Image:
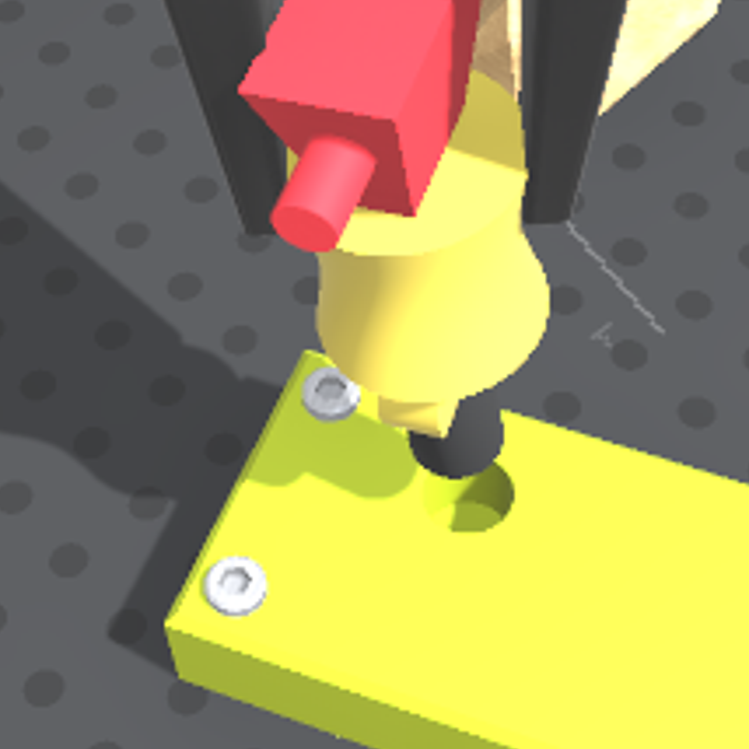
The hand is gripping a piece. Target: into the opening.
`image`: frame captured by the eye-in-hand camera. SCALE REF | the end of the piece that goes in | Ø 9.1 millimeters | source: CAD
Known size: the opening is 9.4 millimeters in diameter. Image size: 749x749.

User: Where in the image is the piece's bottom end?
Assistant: [457, 440]

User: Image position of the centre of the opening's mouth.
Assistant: [467, 492]

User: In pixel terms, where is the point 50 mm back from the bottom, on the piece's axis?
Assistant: [388, 78]

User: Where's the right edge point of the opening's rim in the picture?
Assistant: [514, 492]

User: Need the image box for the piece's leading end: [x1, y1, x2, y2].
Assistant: [412, 402, 502, 478]

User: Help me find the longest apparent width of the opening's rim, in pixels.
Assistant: 93 px

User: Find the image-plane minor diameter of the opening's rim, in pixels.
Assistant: 79 px

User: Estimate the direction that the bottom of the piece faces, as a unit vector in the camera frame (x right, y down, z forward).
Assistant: [0.14, 0.58, 0.80]

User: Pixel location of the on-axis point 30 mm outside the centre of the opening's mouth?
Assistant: [467, 316]

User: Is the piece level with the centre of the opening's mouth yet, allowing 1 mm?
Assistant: no

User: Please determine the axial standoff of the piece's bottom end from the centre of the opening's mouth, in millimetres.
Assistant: 12 mm

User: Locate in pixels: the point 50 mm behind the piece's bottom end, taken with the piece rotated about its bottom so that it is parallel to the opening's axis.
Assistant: [453, 74]

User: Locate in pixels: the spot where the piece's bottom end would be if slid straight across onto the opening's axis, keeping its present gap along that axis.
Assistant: [467, 426]

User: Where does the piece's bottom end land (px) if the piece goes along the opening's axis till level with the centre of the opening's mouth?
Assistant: [458, 505]

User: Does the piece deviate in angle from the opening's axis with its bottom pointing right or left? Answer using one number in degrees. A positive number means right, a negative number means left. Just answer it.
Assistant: 6

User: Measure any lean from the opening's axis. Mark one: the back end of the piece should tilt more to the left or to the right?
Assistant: right

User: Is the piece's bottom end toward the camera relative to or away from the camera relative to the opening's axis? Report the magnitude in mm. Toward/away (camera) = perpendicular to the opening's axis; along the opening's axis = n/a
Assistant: toward, 2 mm

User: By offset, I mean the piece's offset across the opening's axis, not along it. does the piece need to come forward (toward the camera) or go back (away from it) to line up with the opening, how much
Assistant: back, 2 mm

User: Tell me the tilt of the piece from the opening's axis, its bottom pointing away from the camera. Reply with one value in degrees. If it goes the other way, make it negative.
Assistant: 0

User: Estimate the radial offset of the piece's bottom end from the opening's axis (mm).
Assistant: 2 mm
